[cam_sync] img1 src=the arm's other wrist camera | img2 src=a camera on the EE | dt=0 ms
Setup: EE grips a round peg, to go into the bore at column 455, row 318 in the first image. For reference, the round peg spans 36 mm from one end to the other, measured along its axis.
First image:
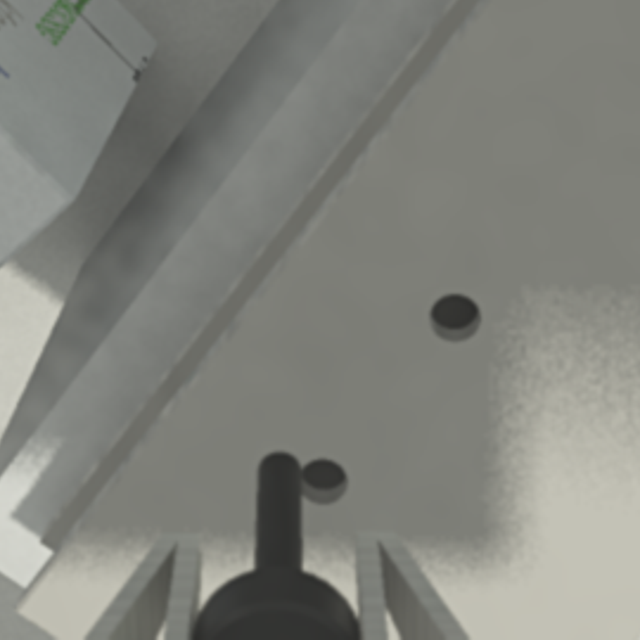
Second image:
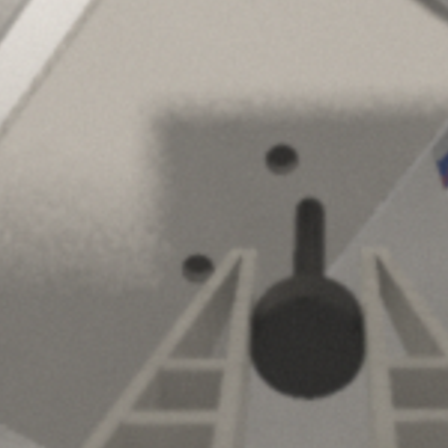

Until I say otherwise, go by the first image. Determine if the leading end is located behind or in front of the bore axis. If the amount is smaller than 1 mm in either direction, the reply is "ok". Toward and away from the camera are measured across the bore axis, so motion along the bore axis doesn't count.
behind
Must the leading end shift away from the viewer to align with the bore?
no
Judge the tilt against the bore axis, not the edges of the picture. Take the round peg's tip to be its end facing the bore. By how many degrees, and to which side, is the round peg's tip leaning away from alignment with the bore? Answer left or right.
3 degrees, left
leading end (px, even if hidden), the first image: (279, 469)
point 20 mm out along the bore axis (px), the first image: (463, 404)
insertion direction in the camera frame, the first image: [0.05, -0.24, 0.97]
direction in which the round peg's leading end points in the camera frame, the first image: [0.00, -0.24, 0.97]
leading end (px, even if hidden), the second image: (310, 208)
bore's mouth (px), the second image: (197, 269)
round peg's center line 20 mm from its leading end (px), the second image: (308, 280)
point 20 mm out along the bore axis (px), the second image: (191, 343)
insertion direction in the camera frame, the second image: [-0.05, -0.24, 0.97]
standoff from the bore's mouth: 6.8 mm
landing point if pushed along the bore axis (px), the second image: (307, 188)
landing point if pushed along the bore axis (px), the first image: (283, 437)
